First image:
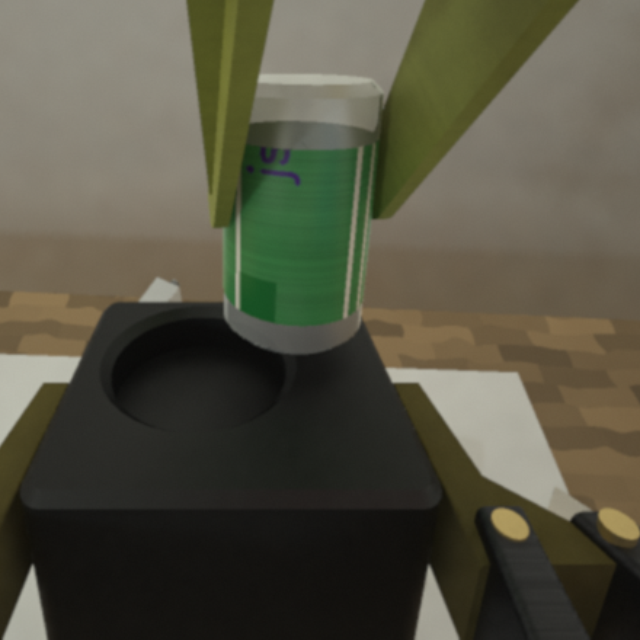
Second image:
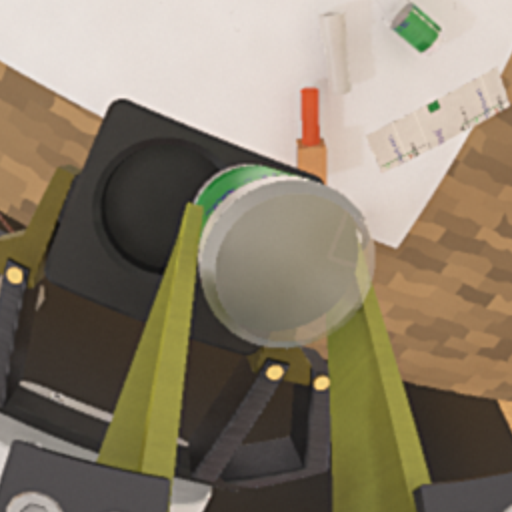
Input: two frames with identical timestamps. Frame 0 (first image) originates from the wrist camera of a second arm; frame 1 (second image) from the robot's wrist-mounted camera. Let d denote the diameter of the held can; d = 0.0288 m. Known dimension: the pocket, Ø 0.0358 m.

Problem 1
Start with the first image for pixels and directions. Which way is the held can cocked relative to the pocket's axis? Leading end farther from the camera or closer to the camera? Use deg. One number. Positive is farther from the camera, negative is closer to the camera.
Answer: 0
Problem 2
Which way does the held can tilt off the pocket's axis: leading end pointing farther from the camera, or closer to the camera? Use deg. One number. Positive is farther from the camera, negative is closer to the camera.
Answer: 0
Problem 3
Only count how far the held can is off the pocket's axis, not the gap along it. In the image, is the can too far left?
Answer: No
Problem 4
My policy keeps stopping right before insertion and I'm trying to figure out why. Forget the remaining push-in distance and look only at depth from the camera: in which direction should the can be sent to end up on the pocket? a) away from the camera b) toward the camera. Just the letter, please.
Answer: b
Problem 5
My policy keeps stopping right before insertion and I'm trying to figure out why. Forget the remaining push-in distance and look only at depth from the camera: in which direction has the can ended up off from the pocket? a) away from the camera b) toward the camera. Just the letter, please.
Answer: a
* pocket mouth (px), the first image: (199, 357)
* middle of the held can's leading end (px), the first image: (290, 318)
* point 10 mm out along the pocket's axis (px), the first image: (198, 314)
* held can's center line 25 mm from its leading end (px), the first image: (296, 208)
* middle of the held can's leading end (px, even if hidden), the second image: (247, 219)
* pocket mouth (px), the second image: (167, 212)
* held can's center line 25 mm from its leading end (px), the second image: (265, 239)
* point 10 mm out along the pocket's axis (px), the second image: (166, 218)
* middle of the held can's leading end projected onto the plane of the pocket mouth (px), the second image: (244, 216)
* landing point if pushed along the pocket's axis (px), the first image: (289, 338)
